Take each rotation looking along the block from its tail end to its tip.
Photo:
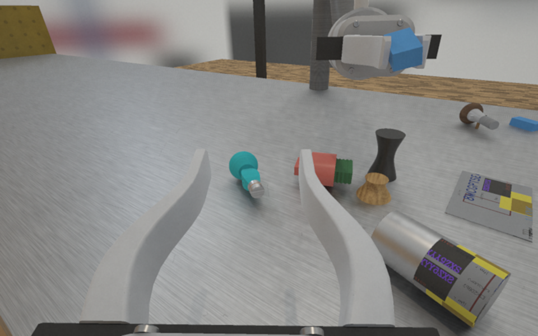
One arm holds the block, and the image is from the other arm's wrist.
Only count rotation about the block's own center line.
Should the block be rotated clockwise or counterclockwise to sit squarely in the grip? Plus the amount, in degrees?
counterclockwise, 16 deg
